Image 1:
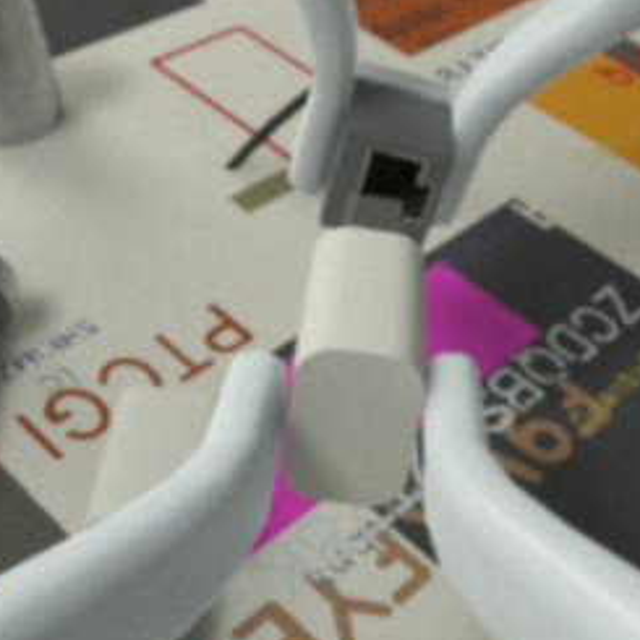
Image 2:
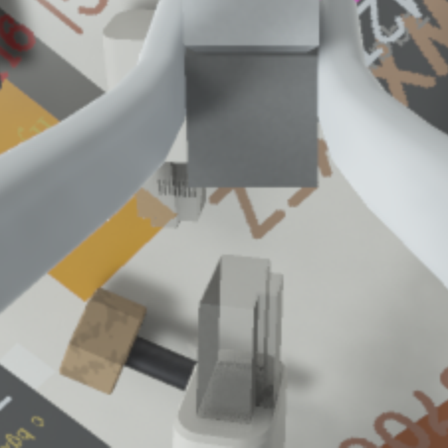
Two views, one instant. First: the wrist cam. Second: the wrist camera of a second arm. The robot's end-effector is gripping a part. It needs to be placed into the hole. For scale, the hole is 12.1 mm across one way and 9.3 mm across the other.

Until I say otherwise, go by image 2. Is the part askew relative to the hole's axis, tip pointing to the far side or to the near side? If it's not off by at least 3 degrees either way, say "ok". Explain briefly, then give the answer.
Tip at (236, 278)
20 mm back along its center line: (232, 427)
If it were straight, that would be at (239, 414)
The difference has a component of 13.1 px to the near side
At about 6.17 px/mm, that's 13.1 / 6.17 = 2.1 mm
Its tail end leans asin(2.1 / 20) = 6° that way, so its tip points to the far side
So: far side

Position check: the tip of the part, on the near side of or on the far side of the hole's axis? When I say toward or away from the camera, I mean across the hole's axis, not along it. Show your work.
Image 2: tip at (236, 278), hole at (256, 154)
Image 1: tip at (368, 238), hole at (385, 193)
Let g be the gap along the axis, d the offset away from image 2's camera, and s the offset to the right in image 2
s ≈ -2.6 mm
In image 2 it looks 14.8 mm out along the axis: 0.88 g - 0.47 d - 0.01 s = 14.8
In image 1 it looks 5.6 mm out along the axis: 0.52 g + 0.82 d + 0.26 s = 5.6
Solving: g = 15.6 mm, d = -2.2 mm
So: near side

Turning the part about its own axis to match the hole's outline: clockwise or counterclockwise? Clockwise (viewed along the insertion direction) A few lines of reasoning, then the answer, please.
Across its tip, its midline runs from (202, 274) to (271, 282)
Matched to the hole, that would run from (201, 277) to (272, 279)
So it's rolled about 8° counterclockwise
So: clockwise

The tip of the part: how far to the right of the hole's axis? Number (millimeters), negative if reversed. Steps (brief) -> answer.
Tip at (236, 278), hole at (256, 154)
Gap along the axis ≈ 15.6 mm
Pushed straight in, it lands at (234, 164)
Its miss has a component of 21.7 px left
Scale that way ≈ 8.26 px/mm
Offset = 21.7 / 8.26 = 2.6 mm
So: -2.6

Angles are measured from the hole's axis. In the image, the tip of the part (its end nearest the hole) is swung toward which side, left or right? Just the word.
right

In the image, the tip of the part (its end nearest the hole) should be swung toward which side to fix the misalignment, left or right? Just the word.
left
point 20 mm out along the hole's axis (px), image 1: (381, 278)
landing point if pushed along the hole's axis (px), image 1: (372, 174)

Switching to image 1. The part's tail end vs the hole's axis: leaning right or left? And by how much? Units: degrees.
left, 1 degree
